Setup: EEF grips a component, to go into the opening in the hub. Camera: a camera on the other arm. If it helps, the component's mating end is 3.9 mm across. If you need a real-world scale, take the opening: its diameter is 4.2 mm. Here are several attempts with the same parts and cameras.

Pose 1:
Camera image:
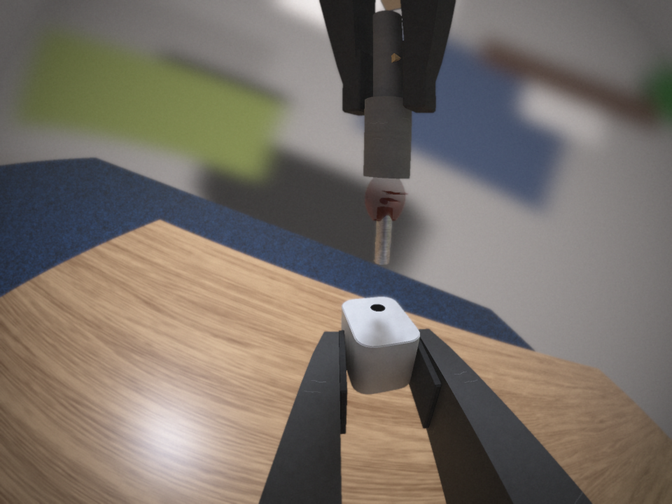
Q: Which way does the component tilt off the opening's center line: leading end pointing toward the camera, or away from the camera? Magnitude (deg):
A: 0.0 deg

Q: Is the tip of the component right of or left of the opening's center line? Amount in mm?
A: 0.0 mm

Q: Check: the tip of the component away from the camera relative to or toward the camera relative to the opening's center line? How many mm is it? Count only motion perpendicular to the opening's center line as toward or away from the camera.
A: 0.0 mm

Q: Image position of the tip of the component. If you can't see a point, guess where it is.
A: [381, 262]

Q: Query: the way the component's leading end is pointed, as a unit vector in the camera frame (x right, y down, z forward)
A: [-0.01, 0.95, 0.32]

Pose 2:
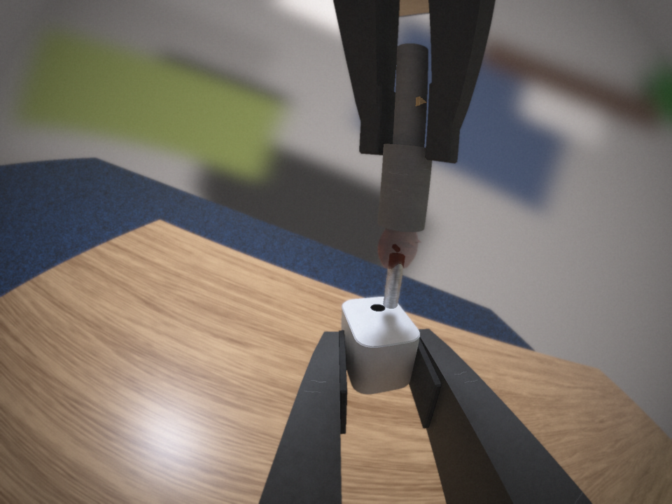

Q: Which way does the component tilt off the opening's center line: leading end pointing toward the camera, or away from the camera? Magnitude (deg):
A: away, 1.1 deg

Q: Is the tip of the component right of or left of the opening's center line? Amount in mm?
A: right, 3.2 mm

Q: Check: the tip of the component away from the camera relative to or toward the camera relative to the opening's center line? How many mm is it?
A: toward, 2.5 mm

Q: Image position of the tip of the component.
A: [390, 305]

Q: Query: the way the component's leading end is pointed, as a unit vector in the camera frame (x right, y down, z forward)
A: [-0.05, 0.94, 0.35]

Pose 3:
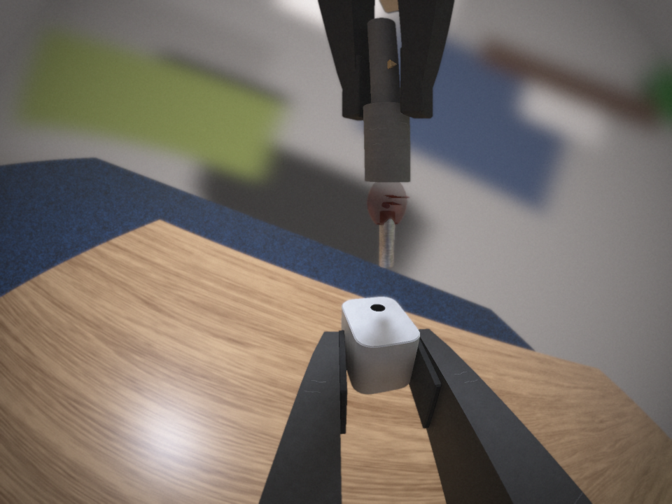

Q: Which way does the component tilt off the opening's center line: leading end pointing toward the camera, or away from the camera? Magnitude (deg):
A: toward, 1.2 deg

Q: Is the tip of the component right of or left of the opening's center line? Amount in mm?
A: right, 1.2 mm

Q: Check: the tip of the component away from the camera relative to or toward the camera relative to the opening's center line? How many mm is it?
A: away, 0.7 mm

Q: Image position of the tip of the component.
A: [386, 265]

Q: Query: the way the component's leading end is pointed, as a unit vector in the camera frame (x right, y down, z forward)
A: [0.03, 0.95, 0.30]

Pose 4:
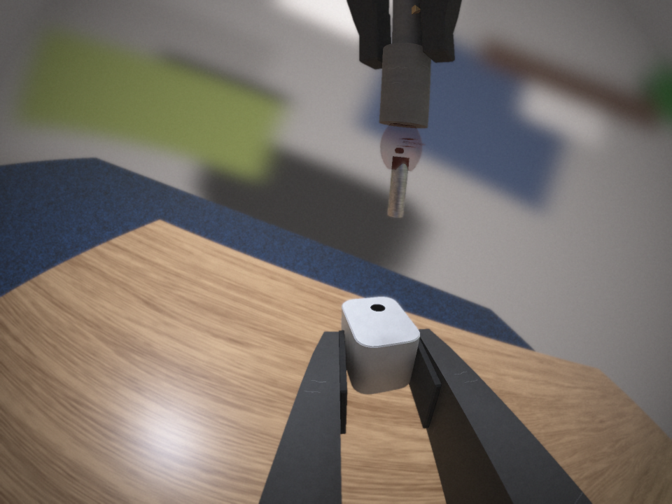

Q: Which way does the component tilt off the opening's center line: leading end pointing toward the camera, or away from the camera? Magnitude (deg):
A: away, 1.5 deg

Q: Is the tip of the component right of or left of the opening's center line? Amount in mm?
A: right, 2.5 mm

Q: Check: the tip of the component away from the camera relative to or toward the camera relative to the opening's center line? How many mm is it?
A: toward, 1.3 mm

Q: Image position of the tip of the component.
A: [395, 215]

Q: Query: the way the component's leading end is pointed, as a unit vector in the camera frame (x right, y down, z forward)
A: [-0.05, 0.93, 0.36]

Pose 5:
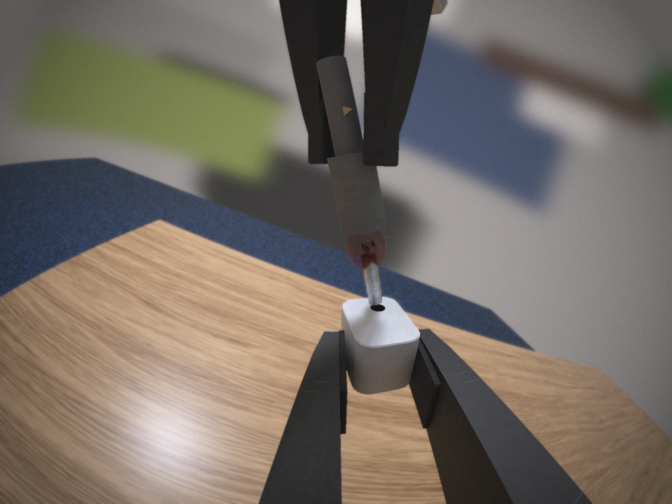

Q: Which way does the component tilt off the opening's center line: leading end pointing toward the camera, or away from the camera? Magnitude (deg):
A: away, 2.9 deg

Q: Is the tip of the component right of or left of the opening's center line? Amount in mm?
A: left, 0.8 mm

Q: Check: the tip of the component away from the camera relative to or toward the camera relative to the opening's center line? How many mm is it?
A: away, 1.1 mm

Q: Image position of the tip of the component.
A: [375, 301]

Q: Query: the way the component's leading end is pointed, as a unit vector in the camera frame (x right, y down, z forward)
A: [0.19, 0.92, 0.33]

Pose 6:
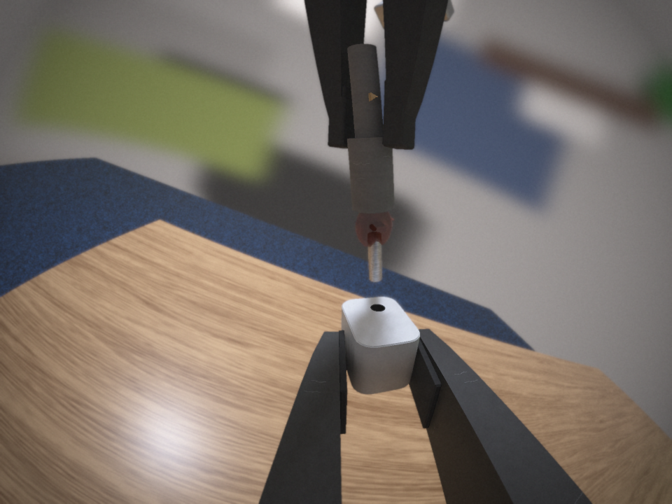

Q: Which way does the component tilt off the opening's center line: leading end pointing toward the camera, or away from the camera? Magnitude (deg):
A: away, 6.1 deg

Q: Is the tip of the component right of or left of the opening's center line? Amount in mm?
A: left, 1.3 mm

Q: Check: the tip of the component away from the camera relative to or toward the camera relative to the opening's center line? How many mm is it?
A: away, 7.9 mm

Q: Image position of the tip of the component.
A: [375, 278]

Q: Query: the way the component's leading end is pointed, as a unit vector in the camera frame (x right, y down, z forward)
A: [0.08, 0.91, 0.41]
